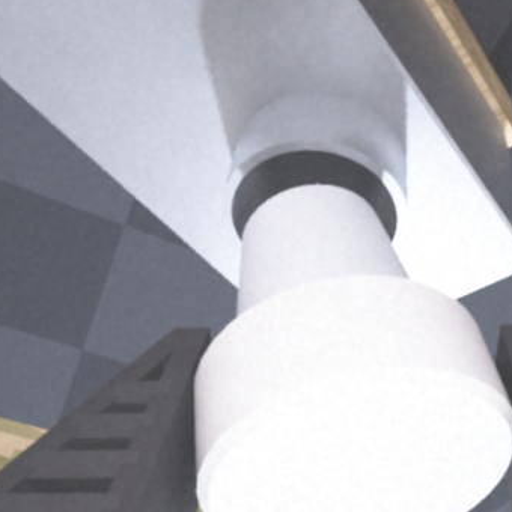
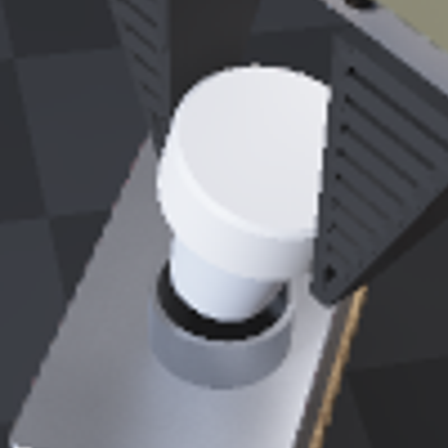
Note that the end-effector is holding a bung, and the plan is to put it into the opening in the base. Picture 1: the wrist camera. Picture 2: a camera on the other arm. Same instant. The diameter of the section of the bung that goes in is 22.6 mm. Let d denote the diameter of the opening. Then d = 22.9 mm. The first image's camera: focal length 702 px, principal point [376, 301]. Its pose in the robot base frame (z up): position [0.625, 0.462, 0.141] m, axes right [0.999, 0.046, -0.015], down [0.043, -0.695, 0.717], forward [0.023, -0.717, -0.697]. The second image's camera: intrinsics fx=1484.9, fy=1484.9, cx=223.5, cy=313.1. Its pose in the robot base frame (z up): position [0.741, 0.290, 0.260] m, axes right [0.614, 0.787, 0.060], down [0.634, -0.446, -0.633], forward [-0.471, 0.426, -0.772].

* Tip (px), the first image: [312, 243]
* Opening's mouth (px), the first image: [314, 220]
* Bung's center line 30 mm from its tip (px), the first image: [353, 427]
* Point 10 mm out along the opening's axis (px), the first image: [309, 270]
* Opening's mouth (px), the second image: [223, 289]
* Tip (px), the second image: [224, 272]
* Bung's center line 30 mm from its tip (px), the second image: [266, 171]
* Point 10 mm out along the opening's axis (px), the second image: [226, 250]
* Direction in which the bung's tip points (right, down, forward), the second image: [-0.21, 0.49, 0.84]
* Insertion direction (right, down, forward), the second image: [-0.06, 0.63, 0.77]
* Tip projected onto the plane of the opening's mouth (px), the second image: [222, 289]
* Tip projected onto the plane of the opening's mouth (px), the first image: [315, 221]
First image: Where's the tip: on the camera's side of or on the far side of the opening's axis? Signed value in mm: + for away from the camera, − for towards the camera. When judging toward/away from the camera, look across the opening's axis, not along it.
0.1
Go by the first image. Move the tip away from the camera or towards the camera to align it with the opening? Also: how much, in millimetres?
Towards, 0.1 mm
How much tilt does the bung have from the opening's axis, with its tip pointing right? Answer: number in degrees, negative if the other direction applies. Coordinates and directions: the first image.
-12
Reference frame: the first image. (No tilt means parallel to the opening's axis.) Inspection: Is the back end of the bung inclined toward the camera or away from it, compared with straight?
The back end is inclined 3° toward the camera.
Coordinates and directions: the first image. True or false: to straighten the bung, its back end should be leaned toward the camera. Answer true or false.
false
